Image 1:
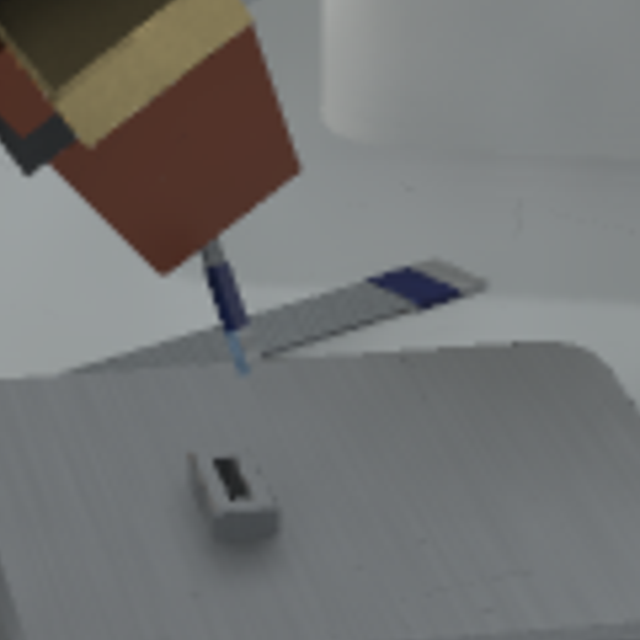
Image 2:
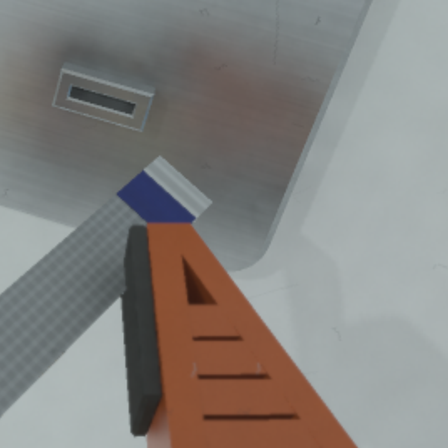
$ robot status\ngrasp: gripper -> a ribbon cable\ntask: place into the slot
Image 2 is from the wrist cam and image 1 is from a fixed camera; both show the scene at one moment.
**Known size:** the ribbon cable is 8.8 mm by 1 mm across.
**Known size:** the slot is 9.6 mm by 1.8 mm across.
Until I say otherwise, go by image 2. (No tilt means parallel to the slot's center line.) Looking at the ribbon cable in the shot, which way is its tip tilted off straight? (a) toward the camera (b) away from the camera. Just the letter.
a
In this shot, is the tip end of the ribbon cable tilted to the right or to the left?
It's tilted to the right.
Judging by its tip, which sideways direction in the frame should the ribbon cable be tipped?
Left
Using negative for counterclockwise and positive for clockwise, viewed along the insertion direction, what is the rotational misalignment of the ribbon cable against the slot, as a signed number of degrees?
+16°
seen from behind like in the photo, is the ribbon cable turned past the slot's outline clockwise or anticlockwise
clockwise
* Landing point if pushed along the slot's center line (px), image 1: (249, 536)
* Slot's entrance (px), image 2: (101, 101)
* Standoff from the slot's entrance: 16 mm
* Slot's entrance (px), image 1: (232, 476)
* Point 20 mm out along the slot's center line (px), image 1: (234, 278)
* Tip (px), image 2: (184, 180)
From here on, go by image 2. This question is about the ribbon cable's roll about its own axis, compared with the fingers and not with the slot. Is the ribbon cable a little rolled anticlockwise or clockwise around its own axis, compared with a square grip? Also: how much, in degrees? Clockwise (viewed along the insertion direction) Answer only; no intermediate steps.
27 degrees clockwise
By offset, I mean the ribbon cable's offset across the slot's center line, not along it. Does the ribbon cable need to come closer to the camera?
Yes.
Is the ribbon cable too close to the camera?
No.
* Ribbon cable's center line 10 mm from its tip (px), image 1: (216, 265)
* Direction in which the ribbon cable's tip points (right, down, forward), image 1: [0.32, 0.95, 0.07]
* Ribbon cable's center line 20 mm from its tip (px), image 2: (93, 265)
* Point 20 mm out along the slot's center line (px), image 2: (83, 157)
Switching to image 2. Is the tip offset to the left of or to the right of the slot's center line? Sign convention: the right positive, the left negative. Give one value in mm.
13
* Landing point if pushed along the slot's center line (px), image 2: (187, 131)
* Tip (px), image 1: (251, 372)
